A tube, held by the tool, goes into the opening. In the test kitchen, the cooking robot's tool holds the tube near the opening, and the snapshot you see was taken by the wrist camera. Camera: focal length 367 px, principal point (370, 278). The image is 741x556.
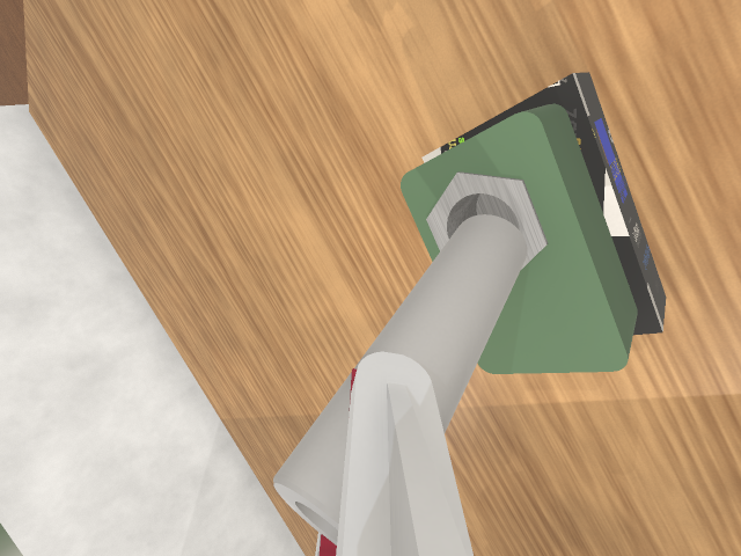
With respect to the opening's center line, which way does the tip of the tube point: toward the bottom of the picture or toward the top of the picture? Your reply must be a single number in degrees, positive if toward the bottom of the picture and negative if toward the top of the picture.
-12
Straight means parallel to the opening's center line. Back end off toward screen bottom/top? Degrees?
Toward screen bottom, 12°
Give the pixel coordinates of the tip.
(489, 246)
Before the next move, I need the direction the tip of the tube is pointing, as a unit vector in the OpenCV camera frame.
[0.52, -0.59, 0.62]
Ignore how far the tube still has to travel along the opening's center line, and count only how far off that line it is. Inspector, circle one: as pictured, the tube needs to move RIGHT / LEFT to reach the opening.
Left
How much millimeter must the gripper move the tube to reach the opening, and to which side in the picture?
5.8 mm to the left
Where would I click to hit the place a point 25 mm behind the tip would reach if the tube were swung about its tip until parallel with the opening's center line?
(454, 278)
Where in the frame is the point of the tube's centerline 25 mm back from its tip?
(459, 296)
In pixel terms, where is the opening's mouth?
(481, 230)
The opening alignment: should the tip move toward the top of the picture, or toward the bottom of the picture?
up
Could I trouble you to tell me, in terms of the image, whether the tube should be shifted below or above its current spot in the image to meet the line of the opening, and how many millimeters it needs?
Above, 1.5 mm
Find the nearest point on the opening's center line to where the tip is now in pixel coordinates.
(472, 237)
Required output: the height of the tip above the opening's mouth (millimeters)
7.3
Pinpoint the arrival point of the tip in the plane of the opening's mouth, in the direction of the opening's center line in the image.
(497, 239)
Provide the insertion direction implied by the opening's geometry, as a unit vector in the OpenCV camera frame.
[0.60, -0.40, 0.69]
